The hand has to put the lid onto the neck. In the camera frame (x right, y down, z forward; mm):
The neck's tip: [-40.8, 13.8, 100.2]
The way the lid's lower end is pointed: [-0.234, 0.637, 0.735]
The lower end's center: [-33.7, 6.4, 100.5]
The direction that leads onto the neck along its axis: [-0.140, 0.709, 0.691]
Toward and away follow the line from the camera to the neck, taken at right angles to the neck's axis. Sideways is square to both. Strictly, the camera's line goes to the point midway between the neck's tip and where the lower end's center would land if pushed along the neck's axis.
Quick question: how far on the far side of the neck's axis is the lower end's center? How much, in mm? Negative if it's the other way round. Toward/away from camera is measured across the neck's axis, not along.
+2.7
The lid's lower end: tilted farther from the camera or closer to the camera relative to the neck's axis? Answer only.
Farther
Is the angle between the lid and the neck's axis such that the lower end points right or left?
Left
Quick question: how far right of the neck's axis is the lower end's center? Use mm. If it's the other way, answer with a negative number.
+7.8
